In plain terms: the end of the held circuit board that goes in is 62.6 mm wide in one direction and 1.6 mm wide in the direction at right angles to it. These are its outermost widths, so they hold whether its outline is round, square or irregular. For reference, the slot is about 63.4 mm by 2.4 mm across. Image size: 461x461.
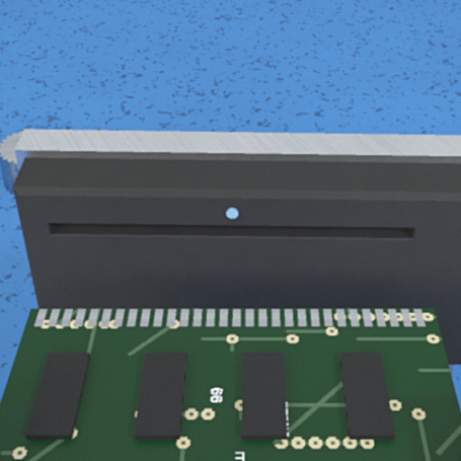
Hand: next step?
Move the held circuit board 1.2 mm to the near side. Then guide it straight in.
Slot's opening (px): (232, 231)
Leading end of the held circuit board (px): (232, 311)
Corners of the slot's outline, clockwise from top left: (50, 223), (413, 228), (411, 239), (52, 234)
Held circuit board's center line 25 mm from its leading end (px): (228, 450)
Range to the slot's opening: 13.3 cm
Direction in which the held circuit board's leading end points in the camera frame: [0.00, -0.60, 0.80]
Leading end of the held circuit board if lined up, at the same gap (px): (229, 305)
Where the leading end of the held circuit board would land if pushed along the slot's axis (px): (234, 237)
